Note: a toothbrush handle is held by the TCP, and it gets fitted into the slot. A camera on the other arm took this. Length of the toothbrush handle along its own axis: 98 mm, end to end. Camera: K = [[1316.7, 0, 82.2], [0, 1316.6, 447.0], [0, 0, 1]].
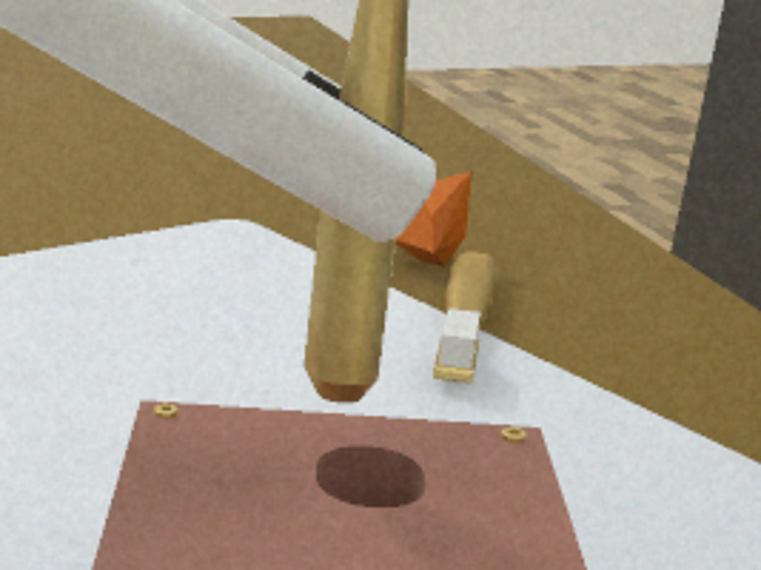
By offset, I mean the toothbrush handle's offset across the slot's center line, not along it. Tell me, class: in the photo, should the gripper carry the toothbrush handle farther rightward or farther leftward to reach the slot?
It should carry it farther rightward.
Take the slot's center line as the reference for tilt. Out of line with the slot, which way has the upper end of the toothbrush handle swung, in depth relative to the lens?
Away from the lens
